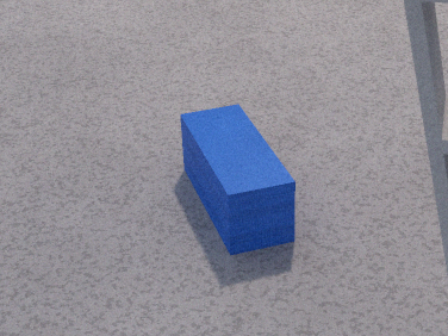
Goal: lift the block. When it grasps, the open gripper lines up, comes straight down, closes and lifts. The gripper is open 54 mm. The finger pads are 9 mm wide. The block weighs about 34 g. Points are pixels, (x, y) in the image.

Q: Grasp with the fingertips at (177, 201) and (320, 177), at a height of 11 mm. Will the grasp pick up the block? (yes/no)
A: yes
